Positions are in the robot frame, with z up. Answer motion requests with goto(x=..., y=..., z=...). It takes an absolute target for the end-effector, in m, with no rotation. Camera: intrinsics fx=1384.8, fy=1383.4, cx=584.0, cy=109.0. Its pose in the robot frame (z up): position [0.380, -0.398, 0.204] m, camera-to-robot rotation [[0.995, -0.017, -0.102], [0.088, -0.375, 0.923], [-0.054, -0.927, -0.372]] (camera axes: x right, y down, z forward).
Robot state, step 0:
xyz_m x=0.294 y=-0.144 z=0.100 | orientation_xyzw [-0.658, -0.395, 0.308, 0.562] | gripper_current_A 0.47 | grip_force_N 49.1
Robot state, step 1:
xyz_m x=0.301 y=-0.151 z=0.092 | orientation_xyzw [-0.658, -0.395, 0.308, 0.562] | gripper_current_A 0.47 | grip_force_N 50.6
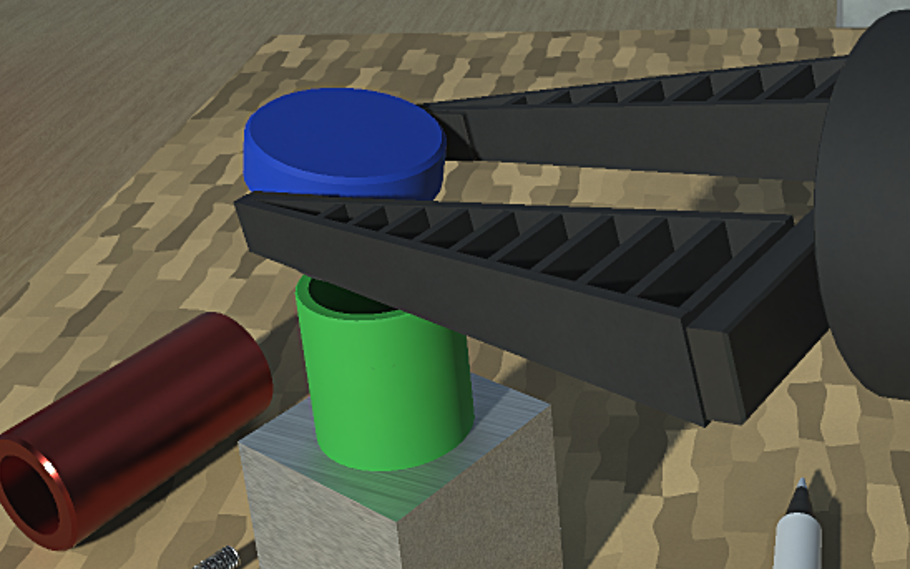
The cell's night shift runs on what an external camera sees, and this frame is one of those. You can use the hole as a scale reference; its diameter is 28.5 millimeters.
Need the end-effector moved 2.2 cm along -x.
goto(x=0.279, y=-0.151, z=0.092)

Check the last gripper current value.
0.47 A
